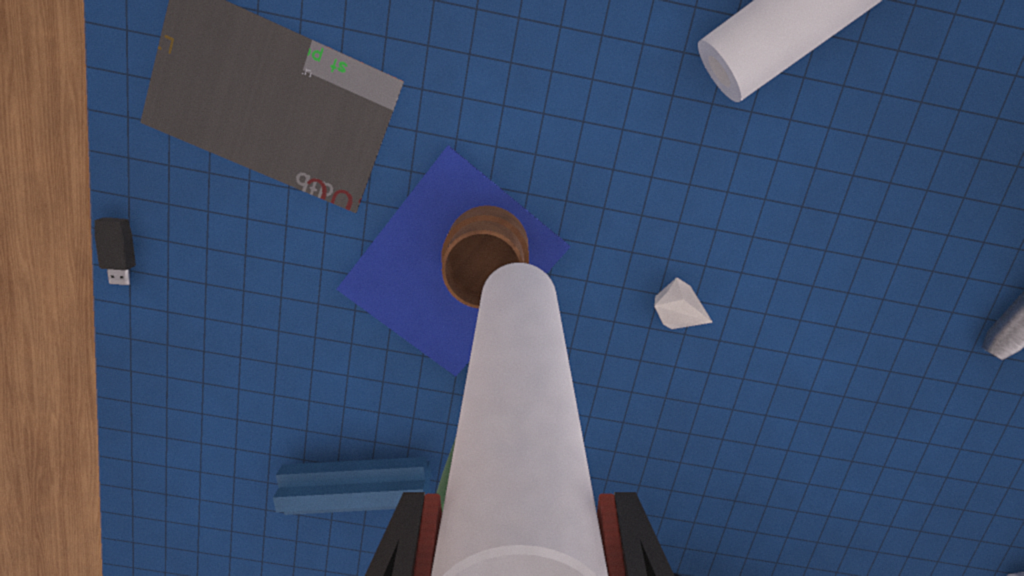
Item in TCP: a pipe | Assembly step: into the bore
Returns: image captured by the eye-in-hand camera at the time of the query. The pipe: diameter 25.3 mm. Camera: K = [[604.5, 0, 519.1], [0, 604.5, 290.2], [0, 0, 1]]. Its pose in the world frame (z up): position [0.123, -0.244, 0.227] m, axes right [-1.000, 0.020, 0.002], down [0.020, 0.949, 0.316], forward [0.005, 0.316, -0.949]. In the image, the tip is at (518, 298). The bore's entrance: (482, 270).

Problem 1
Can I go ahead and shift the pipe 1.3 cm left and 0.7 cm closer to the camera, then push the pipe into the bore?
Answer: Yes. It's already straight, so go ahead.

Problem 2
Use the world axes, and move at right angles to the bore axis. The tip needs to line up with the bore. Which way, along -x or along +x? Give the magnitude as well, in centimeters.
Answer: 1.2 cm +x

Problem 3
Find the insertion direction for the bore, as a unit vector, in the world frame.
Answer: [0.00, 0.00, -1.00]

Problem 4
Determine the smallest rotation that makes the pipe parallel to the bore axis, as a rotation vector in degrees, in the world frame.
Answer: [0, 0, 0]

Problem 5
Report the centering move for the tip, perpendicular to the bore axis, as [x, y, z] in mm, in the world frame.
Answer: [12.3, -8.3, 0.0]
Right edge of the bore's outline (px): (520, 274)
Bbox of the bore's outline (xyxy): [445, 233, 520, 306]
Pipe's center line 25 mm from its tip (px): (519, 326)
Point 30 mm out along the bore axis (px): (477, 299)
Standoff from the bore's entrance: 0.7 cm
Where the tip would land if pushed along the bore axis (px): (518, 292)
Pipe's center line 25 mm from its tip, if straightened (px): (519, 326)
